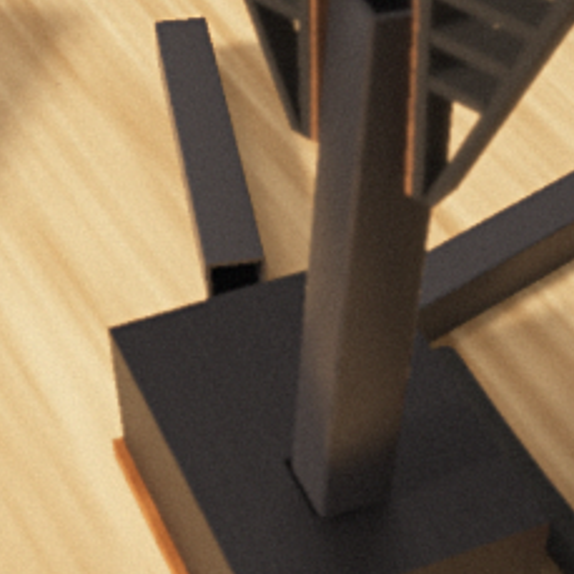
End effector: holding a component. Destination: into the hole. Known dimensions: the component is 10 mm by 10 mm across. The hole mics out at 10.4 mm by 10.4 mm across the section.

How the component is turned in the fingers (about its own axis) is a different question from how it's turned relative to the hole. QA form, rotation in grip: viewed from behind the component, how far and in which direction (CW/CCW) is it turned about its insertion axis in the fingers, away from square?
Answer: 26° CW
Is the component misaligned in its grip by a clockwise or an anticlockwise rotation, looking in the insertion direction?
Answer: Clockwise
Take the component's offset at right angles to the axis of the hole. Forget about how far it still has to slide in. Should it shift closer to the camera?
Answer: No
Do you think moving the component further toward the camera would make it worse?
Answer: Yes
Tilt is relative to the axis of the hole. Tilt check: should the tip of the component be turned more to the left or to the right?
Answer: right
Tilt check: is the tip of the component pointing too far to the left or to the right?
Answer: left
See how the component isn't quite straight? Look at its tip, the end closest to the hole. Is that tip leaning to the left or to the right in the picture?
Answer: Left
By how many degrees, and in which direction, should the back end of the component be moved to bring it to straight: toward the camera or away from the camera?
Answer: 4°, toward the camera
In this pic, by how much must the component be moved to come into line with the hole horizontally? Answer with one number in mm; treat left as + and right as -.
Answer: +0.7 mm
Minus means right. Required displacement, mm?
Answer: 0.7 mm
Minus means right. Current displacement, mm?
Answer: -0.7 mm
